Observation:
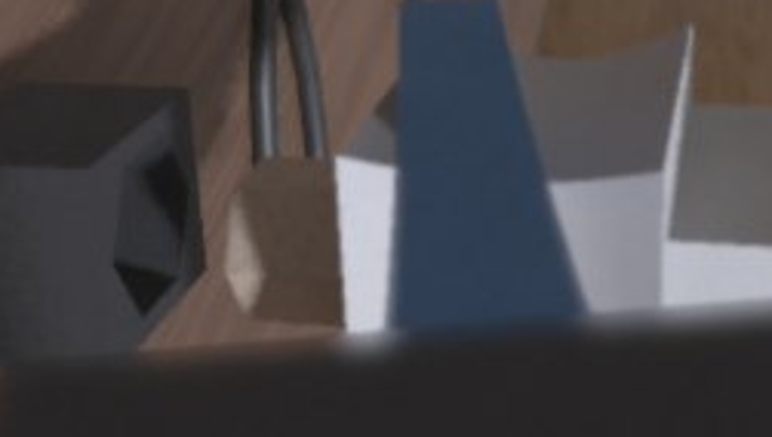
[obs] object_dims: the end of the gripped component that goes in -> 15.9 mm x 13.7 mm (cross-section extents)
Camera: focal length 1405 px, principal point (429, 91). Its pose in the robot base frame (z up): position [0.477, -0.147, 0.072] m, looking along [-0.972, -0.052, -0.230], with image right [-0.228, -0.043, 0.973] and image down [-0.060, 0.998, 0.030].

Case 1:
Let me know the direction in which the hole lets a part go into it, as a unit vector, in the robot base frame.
[0.00, 0.00, -1.00]
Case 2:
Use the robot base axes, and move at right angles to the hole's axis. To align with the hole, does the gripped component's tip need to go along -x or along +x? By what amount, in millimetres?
0 mm
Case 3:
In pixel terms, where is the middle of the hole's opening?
(153, 224)
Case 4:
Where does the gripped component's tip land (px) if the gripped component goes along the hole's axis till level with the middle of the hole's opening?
(154, 231)
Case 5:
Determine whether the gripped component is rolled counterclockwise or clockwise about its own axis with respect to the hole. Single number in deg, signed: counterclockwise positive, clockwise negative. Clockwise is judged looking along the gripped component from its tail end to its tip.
0
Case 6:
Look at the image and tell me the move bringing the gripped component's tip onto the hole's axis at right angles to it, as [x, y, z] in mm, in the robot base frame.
[0.4, -0.7, 0.0]
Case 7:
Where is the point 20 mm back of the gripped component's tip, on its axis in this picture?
(453, 249)
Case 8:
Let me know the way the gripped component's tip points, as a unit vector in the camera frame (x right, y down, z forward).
[-0.97, -0.03, 0.22]
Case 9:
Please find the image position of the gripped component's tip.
(252, 237)
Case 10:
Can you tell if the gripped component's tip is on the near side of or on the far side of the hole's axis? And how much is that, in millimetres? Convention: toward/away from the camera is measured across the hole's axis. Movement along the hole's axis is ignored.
0 mm
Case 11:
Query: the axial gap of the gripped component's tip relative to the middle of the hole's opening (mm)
10
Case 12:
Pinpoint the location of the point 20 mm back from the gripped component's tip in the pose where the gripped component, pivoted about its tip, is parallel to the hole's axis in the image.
(453, 248)
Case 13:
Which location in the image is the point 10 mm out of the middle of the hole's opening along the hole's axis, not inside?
(248, 229)
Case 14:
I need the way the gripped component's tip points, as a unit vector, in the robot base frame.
[0.01, 0.00, -1.00]
